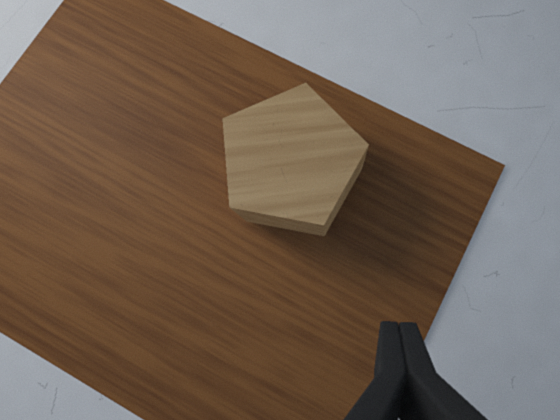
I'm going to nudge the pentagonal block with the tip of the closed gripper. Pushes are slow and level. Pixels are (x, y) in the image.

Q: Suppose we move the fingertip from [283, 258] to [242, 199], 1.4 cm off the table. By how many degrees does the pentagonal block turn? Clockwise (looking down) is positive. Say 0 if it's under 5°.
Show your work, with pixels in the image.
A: In the image, it goes mostly up.
The center of mass is at [293, 166].
The push's line passes left of the center of mass.
Pushing up, left of the center of mass, turns it clockwise.
Answer: 26
